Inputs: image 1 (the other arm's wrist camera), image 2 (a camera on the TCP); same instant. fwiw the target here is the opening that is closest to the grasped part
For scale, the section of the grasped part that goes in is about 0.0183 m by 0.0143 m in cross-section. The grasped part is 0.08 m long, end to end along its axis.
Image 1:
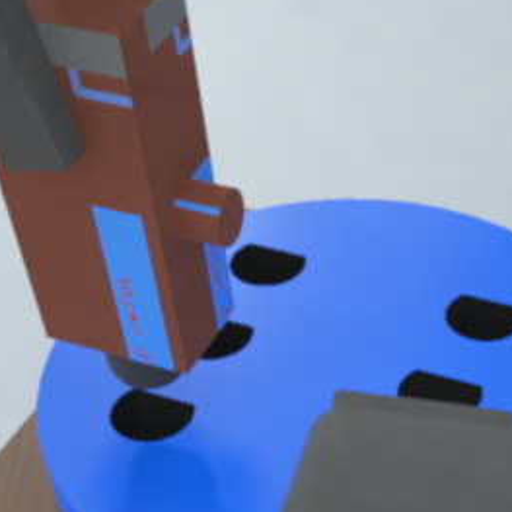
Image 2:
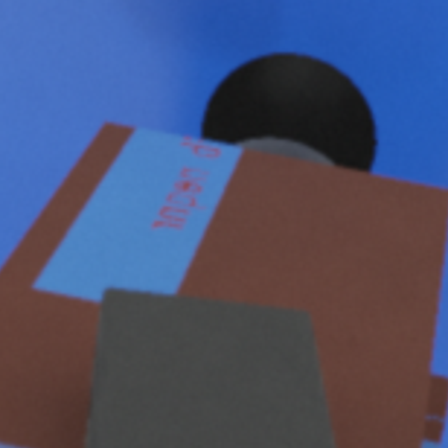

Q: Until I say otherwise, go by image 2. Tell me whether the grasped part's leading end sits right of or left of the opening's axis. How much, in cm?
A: 0.2 cm right
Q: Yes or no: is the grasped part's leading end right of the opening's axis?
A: yes
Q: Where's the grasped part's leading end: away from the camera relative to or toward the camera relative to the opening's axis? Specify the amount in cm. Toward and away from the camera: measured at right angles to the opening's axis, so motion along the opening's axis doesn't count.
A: 0.4 cm away
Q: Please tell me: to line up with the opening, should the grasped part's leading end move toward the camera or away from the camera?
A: toward
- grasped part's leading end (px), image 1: (151, 365)
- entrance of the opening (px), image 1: (152, 412)
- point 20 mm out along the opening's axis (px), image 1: (135, 338)
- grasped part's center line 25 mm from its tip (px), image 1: (128, 269)
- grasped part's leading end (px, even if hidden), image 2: (276, 212)
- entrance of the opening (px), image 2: (288, 139)
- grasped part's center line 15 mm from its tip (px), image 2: (253, 273)
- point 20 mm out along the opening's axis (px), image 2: (259, 214)
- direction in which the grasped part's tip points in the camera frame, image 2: [0.20, -0.50, 0.84]
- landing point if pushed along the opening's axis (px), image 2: (288, 178)
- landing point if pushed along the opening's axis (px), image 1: (158, 398)
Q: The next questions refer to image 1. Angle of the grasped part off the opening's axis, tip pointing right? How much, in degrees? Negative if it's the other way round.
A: 1
